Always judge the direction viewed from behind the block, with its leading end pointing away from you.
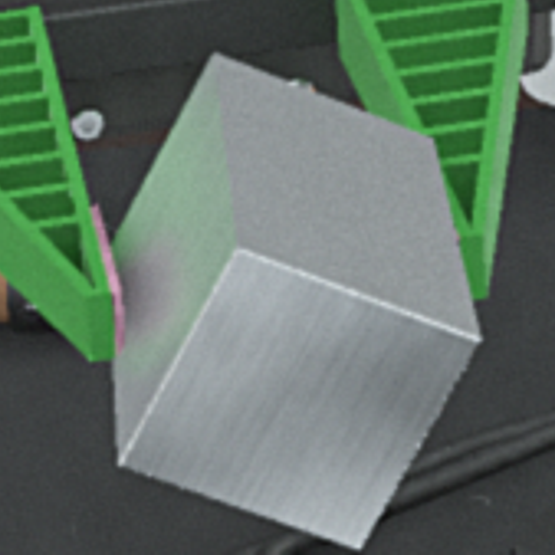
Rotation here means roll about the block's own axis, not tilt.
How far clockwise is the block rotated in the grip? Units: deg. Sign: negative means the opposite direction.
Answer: -29.3
